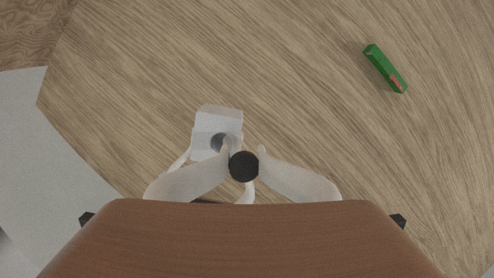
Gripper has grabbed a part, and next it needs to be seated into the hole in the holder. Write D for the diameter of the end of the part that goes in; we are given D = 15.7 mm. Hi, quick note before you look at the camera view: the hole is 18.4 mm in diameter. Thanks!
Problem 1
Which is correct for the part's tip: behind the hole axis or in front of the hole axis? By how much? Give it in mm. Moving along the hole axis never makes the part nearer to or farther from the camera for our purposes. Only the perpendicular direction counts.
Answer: in front, 5 mm
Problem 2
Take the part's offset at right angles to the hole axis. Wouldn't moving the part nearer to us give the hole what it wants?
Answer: No
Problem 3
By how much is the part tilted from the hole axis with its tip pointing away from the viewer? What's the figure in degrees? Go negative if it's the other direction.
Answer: 4
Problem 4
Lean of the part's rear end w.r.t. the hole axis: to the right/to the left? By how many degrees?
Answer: right, 10°
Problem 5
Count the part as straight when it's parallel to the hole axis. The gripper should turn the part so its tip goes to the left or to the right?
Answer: So the tip goes to the right.
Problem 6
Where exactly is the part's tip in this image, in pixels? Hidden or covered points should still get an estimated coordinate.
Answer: x=232, y=141
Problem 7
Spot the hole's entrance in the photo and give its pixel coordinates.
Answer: x=221, y=143
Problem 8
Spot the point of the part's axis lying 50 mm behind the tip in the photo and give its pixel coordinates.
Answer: x=244, y=166
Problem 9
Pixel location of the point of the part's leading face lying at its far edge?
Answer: x=230, y=149
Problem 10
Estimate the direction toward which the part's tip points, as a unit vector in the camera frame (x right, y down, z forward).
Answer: [-0.21, -0.29, 0.93]
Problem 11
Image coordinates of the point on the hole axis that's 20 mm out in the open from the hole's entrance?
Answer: x=218, y=153
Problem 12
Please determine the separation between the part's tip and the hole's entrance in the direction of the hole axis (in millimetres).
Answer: 3 mm
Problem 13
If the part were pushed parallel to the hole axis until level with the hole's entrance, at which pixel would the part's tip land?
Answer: x=232, y=140
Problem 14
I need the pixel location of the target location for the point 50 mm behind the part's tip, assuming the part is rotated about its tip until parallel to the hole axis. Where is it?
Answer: x=228, y=169
